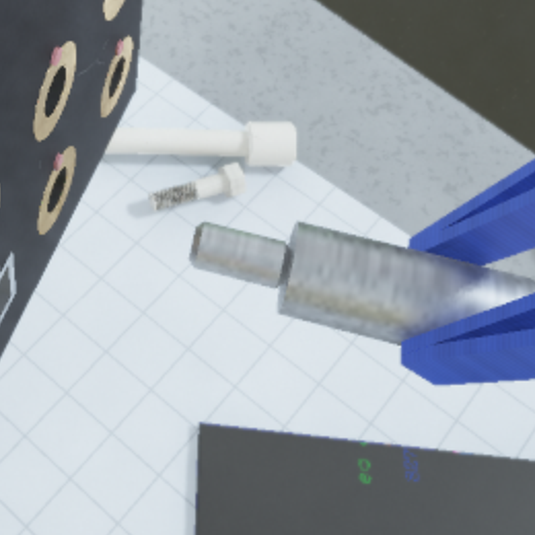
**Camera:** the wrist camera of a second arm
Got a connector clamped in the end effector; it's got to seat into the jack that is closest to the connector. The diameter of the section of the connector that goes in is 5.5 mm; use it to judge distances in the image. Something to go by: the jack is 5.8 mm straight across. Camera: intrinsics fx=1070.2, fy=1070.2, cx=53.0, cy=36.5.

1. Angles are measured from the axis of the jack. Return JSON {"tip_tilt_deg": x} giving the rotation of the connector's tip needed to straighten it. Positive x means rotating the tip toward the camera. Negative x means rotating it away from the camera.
{"tip_tilt_deg": -6}
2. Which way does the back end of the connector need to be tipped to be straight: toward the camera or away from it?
The back end needs to be tipped toward the camera.
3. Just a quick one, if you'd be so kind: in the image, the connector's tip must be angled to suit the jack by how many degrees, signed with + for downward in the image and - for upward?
-6°
